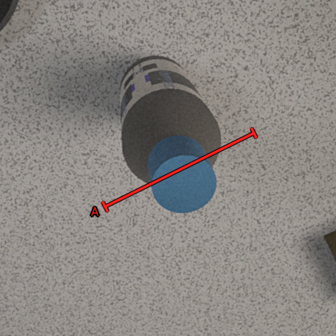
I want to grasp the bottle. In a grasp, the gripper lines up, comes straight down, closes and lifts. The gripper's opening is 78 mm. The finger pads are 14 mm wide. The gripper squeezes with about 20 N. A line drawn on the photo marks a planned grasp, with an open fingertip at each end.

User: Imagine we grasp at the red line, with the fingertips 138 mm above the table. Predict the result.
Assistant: It's held firmly, and lifts cleanly.
